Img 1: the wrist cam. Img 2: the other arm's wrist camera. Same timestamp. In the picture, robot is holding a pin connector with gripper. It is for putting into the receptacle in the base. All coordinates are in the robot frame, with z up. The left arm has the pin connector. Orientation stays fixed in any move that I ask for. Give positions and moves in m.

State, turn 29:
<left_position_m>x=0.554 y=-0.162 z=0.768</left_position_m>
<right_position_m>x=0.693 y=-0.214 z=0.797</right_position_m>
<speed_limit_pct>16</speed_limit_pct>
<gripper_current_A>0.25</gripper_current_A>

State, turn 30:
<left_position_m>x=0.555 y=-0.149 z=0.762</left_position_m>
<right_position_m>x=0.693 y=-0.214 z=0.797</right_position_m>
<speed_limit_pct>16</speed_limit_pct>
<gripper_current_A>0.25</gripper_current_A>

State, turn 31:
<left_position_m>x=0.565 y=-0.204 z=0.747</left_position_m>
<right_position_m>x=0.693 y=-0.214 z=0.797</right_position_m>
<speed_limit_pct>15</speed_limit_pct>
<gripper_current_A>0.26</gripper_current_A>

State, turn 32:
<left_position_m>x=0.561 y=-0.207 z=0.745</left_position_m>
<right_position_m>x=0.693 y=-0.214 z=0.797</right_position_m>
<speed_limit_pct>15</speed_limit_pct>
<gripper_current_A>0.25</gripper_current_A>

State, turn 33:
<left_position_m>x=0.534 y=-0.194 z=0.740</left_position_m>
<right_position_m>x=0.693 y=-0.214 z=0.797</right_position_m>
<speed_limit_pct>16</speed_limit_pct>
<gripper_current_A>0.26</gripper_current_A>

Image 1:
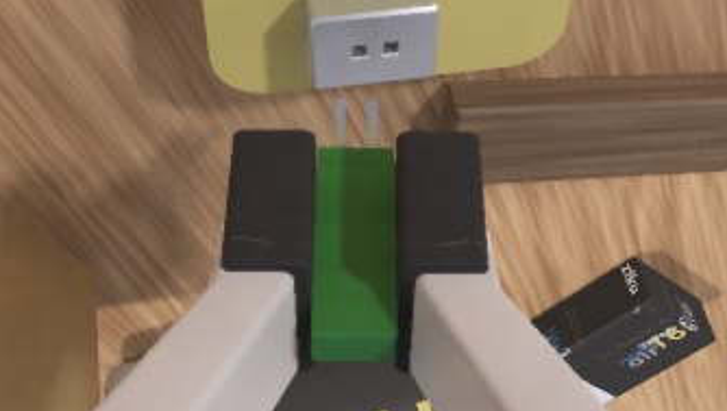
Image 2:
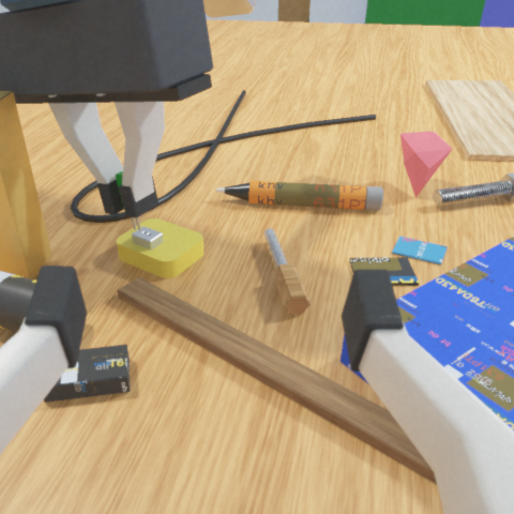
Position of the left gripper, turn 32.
x=0.561 y=-0.207 z=0.745
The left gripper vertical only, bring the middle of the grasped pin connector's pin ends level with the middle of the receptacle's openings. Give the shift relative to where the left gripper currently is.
x=0.000 y=0.000 z=-0.004
